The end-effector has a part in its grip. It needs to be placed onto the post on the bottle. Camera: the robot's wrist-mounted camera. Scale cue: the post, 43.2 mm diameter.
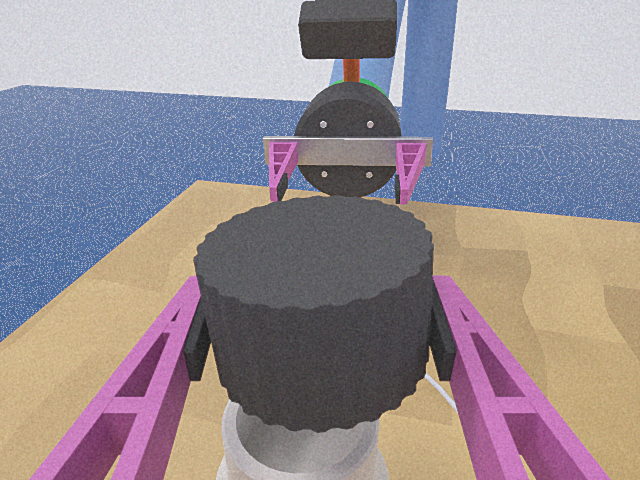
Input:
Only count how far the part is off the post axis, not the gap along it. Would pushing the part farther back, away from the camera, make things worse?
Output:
No

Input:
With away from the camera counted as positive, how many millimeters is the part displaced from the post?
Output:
-4.0 mm

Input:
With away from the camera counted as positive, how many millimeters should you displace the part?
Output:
4.0 mm

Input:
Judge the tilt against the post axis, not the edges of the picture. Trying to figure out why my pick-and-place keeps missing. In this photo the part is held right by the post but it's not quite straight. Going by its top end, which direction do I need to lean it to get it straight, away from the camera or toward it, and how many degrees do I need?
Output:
Toward the camera, 2°

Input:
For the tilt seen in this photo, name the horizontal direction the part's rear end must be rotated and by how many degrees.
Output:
Right, 4°

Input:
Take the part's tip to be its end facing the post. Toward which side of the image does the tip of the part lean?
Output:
Right

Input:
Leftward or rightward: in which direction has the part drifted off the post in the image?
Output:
Rightward
